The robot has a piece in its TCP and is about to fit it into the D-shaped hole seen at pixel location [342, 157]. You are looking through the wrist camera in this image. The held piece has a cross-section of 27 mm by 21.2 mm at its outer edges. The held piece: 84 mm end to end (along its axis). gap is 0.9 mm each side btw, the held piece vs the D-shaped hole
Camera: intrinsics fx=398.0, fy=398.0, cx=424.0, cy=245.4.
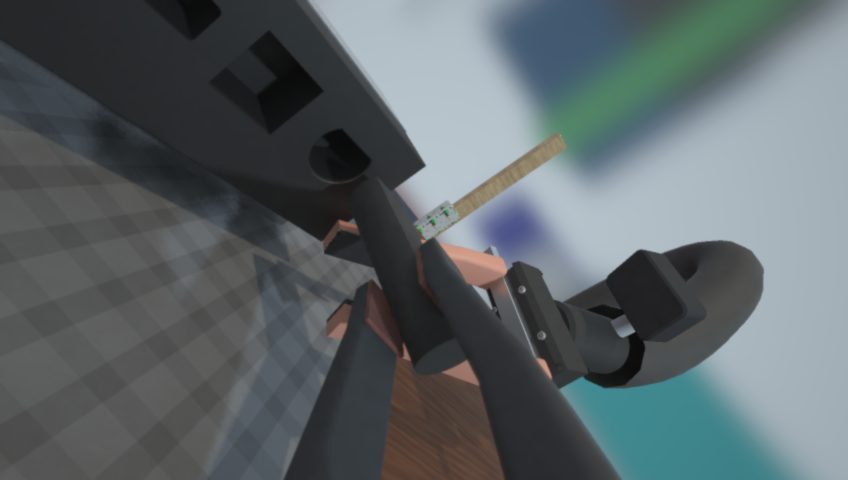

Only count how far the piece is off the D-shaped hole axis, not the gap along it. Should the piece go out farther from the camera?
No
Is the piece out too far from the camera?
Yes
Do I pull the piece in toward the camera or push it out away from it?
Pull it in toward the camera, 21.7 mm.
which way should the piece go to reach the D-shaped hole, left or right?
left
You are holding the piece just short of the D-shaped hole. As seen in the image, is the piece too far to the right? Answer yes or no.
Yes
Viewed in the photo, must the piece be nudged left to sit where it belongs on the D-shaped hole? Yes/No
Yes
